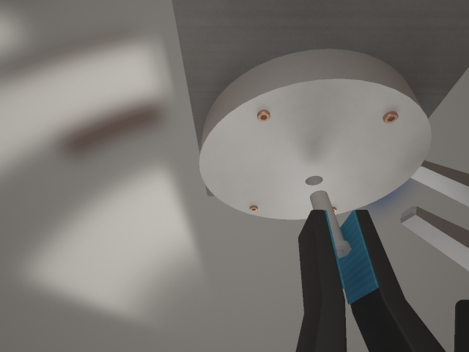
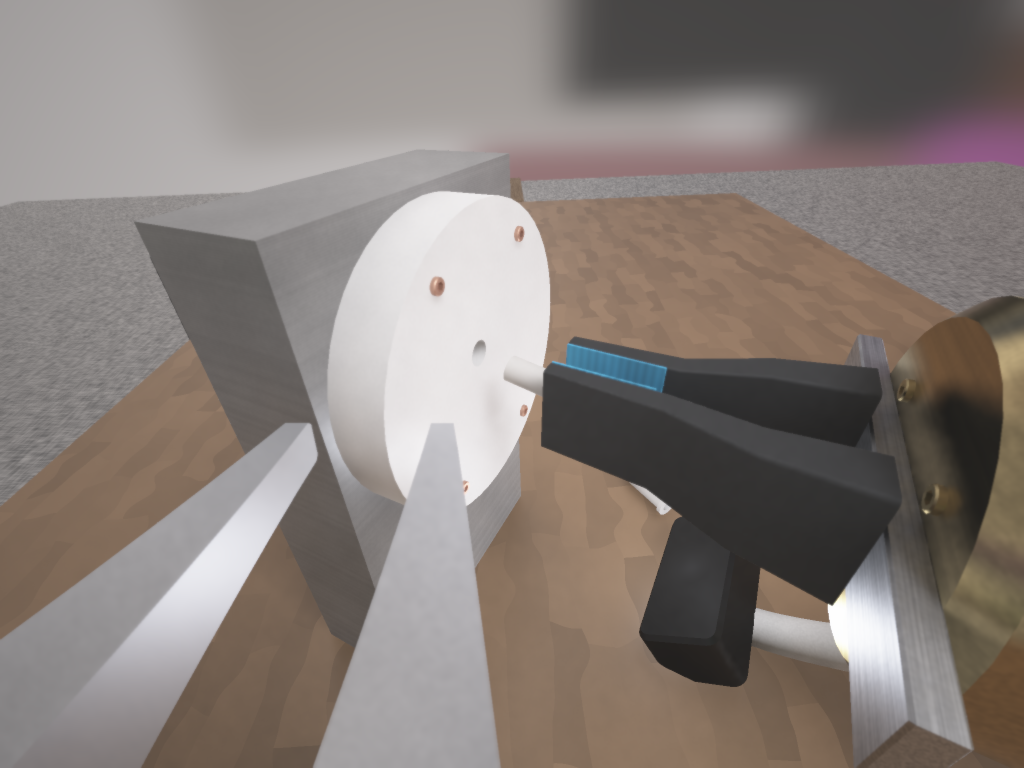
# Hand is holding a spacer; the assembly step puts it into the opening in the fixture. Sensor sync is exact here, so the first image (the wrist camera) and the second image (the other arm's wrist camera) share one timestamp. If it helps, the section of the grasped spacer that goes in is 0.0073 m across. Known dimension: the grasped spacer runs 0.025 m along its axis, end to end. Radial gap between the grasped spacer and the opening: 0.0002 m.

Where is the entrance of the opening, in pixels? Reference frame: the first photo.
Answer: (314, 180)

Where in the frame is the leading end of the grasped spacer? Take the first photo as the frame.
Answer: (318, 196)

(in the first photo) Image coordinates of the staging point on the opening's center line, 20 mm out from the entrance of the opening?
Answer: (321, 221)

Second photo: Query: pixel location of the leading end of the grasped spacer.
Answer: (510, 368)

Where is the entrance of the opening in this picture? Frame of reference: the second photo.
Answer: (479, 353)

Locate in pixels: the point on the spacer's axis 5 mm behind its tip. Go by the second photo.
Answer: (526, 375)

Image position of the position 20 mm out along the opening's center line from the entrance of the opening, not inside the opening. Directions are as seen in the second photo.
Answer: (545, 368)

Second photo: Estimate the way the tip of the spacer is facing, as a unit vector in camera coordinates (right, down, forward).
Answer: [-0.86, -0.38, 0.35]

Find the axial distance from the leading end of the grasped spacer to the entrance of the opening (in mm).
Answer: 9.5 mm

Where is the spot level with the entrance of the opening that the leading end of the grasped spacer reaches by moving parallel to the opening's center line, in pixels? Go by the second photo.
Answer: (480, 360)

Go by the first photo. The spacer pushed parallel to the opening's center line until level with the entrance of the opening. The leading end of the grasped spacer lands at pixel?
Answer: (315, 177)

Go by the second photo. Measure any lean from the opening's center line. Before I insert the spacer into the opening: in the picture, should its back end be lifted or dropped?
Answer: Lifted

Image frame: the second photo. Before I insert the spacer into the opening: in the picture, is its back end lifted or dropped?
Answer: Dropped

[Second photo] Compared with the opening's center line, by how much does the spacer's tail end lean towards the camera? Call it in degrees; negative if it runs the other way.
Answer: -2

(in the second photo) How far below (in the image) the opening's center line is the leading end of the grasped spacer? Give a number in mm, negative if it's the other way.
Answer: 2.0

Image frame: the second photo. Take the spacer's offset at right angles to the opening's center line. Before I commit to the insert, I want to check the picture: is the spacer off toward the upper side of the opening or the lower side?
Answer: It's off toward the lower side in the picture.
